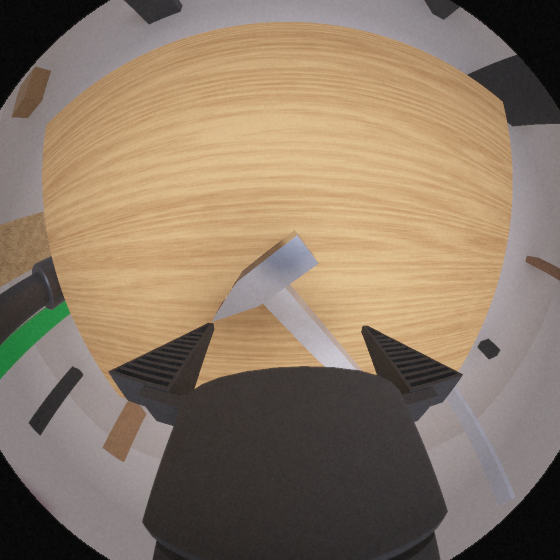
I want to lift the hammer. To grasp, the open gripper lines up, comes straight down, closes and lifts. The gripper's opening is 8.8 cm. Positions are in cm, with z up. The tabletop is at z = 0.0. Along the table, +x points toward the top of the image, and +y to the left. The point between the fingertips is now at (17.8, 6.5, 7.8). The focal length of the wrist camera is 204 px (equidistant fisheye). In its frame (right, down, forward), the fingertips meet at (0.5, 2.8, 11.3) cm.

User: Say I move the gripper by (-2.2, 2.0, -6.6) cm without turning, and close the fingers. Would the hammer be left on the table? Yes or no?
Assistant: Yes
